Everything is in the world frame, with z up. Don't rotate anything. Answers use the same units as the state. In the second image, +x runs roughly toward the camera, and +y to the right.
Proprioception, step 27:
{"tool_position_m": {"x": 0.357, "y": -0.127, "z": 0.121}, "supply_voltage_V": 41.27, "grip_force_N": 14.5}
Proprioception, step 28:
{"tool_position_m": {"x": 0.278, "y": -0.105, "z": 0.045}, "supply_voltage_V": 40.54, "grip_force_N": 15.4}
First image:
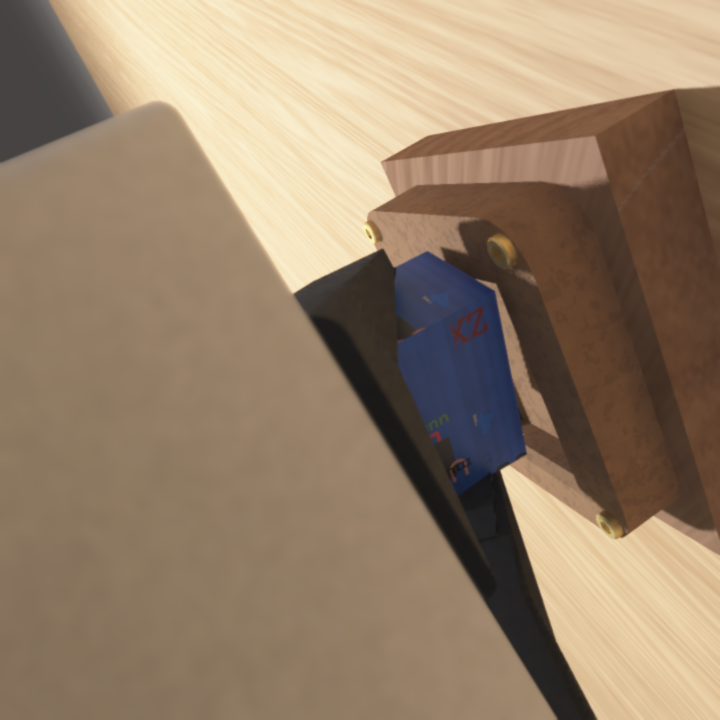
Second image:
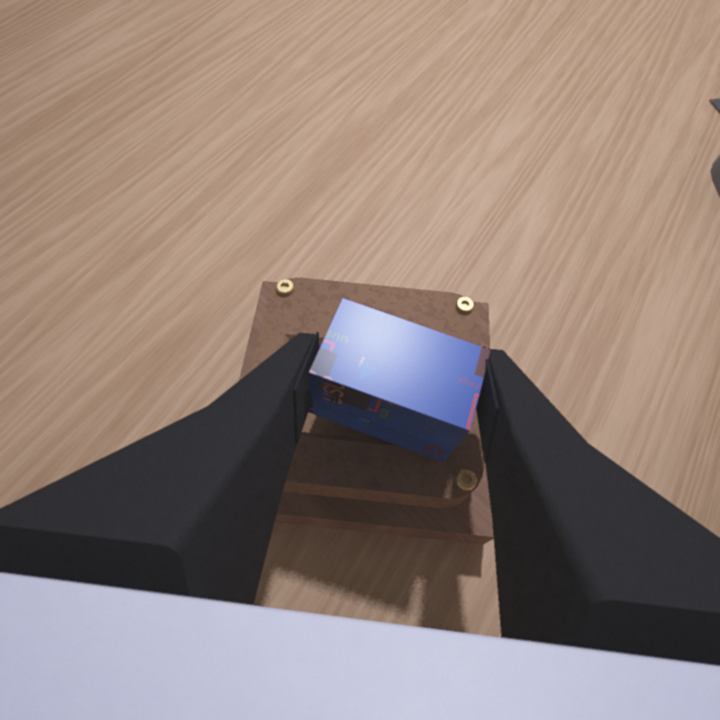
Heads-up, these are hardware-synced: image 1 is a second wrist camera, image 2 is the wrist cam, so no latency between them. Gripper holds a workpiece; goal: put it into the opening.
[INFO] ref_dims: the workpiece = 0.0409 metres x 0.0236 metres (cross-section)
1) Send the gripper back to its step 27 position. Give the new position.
{"x": 0.357, "y": -0.127, "z": 0.121}
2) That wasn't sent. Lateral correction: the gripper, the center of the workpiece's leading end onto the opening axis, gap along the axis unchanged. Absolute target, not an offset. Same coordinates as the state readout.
{"x": 0.272, "y": -0.114, "z": 0.045}
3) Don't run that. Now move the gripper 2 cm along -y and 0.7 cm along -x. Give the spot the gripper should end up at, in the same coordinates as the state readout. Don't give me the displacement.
{"x": 0.271, "y": -0.125, "z": 0.045}
